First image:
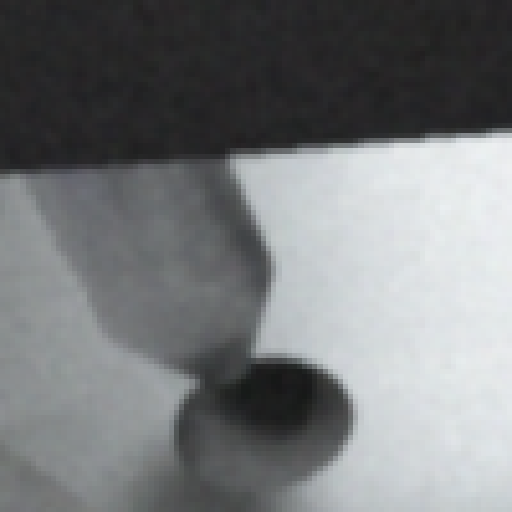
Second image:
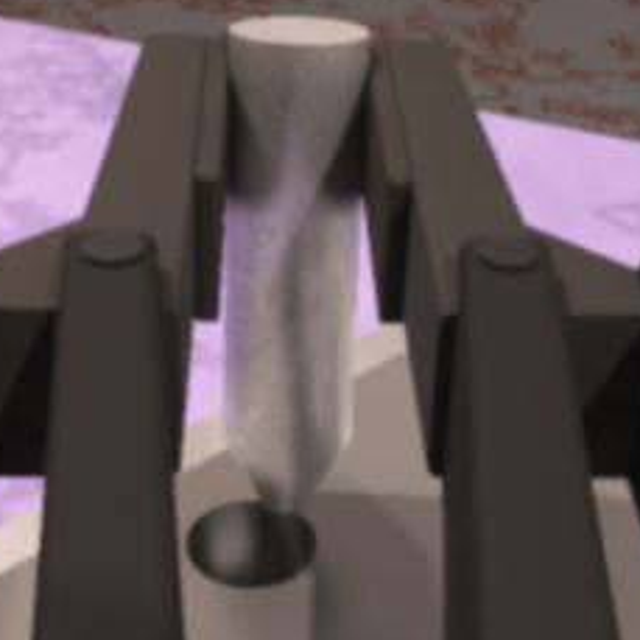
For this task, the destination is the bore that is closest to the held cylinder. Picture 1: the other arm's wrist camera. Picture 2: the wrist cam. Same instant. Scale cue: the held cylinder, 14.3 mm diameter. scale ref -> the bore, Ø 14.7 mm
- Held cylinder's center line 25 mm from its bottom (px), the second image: (291, 293)
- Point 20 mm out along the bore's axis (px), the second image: (254, 394)
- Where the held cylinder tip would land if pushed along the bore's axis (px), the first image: (229, 393)
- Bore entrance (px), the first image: (264, 422)
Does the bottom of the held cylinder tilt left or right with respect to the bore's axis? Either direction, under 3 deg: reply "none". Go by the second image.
none
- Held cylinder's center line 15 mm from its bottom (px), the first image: (156, 229)
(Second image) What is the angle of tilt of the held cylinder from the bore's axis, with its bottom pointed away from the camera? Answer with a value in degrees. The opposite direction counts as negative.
-10
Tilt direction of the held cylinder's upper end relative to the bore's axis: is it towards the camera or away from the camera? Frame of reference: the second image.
Away
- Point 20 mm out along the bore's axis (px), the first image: (223, 239)
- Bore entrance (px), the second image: (251, 542)
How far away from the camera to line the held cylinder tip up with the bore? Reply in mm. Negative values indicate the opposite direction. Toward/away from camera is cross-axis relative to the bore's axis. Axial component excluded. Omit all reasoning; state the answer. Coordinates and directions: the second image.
-2.7
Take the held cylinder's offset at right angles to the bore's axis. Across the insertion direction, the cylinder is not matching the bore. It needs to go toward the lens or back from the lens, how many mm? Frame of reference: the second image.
Toward the lens, 2.7 mm.
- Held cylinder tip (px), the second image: (284, 501)
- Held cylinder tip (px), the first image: (222, 362)
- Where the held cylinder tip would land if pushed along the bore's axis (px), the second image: (283, 526)
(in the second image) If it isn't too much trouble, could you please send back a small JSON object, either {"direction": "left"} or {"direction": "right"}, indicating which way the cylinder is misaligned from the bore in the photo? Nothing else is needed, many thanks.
{"direction": "right"}
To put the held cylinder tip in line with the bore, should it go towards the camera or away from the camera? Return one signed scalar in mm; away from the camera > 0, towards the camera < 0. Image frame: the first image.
-3.9
